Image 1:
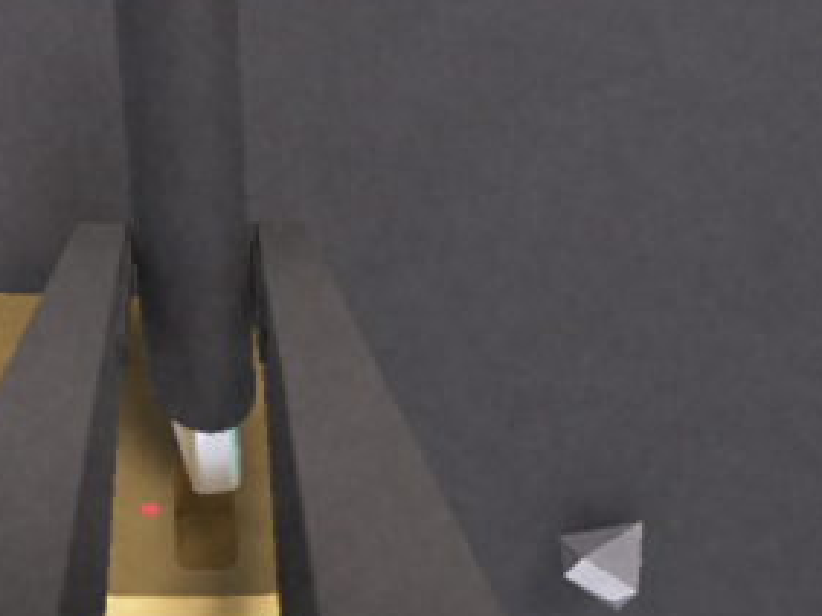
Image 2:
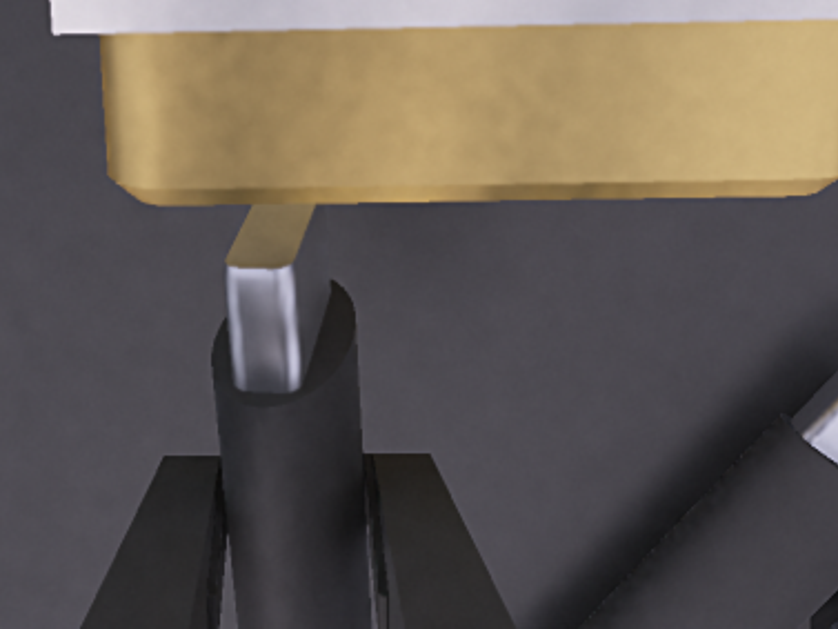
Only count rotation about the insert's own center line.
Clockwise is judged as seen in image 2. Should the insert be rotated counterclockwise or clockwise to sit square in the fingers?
Counterclockwise
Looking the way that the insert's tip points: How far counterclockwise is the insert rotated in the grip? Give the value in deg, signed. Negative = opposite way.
11
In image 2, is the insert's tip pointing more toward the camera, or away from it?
Toward
